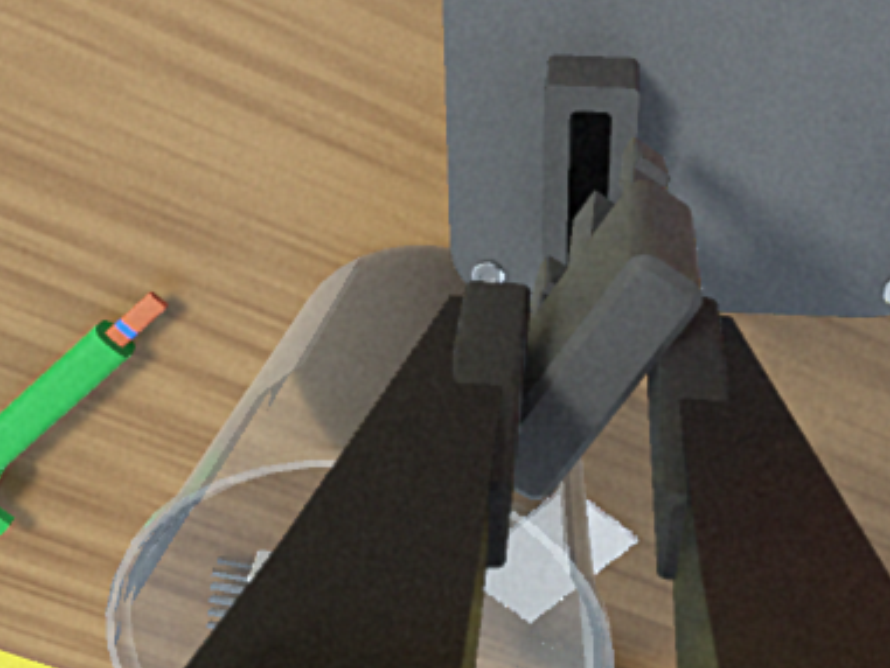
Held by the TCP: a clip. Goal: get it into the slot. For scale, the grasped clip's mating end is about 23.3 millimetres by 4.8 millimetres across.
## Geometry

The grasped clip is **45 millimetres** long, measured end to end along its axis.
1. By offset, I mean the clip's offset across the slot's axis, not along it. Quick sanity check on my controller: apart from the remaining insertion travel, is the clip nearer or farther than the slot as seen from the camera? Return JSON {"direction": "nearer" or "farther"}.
{"direction": "nearer"}
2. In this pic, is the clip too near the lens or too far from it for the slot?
Too near
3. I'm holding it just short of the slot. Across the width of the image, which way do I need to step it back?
To the left.
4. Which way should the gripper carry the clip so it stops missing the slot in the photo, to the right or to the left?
It should carry it to the left.
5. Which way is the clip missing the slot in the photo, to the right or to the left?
It's missing it to the right.
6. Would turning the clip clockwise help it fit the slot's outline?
No.
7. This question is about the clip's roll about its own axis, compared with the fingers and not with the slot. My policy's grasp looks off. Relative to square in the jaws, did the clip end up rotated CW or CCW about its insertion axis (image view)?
CW
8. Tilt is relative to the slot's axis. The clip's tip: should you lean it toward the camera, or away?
toward
